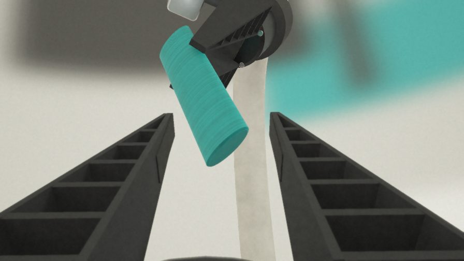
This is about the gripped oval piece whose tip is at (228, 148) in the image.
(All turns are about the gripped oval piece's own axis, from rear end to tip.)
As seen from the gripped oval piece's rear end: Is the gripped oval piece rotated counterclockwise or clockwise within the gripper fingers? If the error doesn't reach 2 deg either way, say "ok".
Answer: Counterclockwise
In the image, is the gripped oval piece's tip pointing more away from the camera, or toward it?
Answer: Toward
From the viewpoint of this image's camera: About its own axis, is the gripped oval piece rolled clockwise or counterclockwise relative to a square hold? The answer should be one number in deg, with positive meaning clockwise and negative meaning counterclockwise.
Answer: 16
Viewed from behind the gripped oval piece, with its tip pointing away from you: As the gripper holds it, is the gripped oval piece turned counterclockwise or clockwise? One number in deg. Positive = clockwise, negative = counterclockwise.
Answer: -16
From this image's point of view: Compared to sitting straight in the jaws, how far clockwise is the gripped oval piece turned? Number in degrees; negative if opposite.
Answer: 16
